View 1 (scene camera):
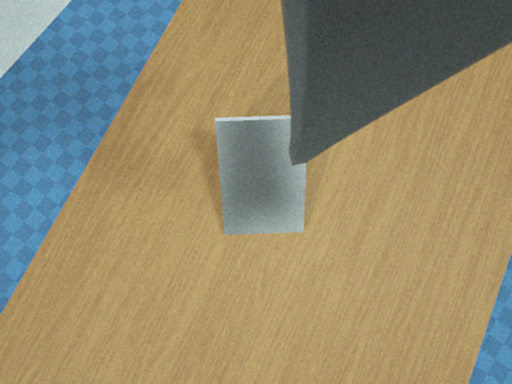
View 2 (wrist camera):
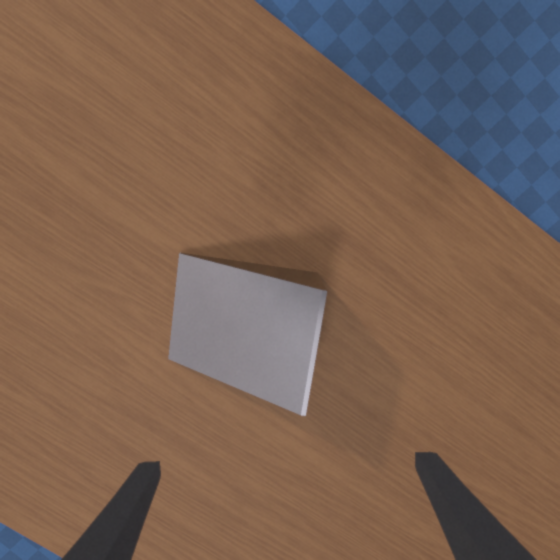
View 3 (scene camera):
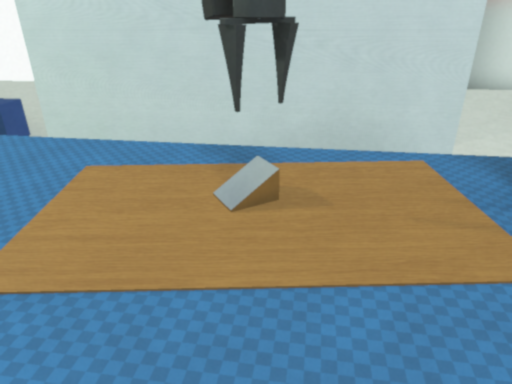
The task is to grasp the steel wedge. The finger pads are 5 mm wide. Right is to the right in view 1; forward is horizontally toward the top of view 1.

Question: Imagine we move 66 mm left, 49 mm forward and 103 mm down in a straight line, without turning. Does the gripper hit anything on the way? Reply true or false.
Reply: false
